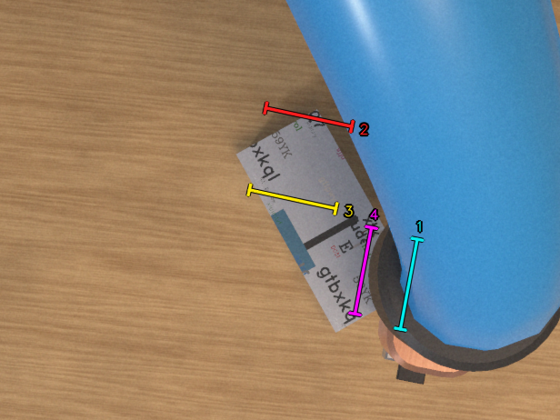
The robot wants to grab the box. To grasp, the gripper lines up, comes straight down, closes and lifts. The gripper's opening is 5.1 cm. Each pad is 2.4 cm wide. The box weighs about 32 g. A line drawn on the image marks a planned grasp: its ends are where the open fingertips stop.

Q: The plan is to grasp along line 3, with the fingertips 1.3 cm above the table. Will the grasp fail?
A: Yes.
